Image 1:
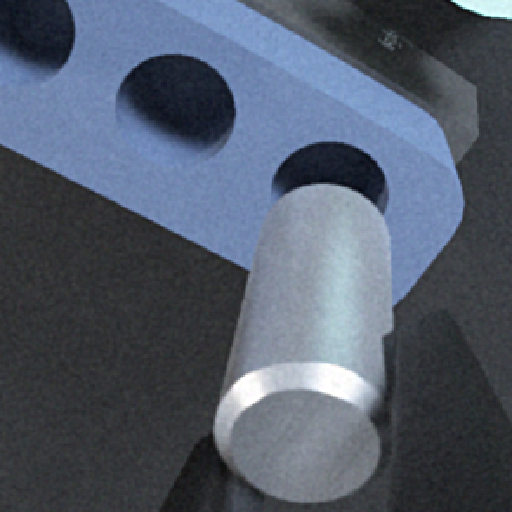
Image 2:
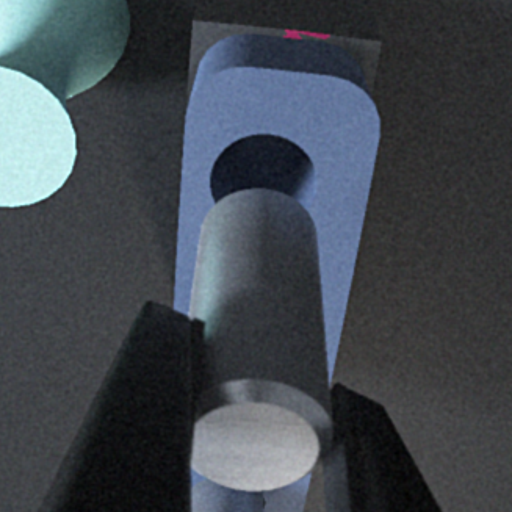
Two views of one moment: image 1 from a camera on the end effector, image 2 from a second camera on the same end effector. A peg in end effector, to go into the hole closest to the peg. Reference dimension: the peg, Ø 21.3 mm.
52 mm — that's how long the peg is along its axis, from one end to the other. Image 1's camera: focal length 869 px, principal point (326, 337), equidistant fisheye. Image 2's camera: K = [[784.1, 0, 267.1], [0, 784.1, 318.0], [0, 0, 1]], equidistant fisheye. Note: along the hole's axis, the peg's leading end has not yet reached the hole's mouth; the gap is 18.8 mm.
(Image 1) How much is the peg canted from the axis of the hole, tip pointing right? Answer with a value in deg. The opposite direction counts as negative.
+3
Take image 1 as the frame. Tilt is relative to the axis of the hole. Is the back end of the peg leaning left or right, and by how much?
Left, 3°
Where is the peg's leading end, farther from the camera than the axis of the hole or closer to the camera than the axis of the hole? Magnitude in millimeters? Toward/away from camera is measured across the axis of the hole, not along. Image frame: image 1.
closer, 1.3 mm
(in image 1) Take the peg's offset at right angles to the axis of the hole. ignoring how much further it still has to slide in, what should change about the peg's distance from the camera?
make it farther
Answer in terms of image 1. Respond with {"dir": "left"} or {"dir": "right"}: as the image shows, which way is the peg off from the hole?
{"dir": "left"}
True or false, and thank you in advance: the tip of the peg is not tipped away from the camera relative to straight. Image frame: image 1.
False
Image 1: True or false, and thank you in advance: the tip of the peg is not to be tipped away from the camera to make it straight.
True
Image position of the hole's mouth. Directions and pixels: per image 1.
(329, 195)
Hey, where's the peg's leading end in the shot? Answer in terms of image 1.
(324, 238)
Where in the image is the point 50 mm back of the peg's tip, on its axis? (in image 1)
(305, 434)
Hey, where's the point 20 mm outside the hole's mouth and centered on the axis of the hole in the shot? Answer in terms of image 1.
(330, 249)
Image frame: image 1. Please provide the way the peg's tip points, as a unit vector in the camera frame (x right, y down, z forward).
[0.04, -0.55, 0.83]
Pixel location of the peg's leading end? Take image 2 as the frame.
(258, 234)
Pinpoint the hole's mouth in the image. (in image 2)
(263, 183)
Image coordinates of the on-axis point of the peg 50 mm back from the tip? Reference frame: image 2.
(253, 435)
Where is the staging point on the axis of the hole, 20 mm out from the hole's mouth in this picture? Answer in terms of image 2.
(263, 230)
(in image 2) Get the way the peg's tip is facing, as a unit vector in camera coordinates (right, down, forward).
[0.01, -0.62, 0.78]
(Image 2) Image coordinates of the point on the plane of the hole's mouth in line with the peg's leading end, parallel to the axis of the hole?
(259, 189)
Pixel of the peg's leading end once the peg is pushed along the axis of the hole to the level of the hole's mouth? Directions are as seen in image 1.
(324, 189)
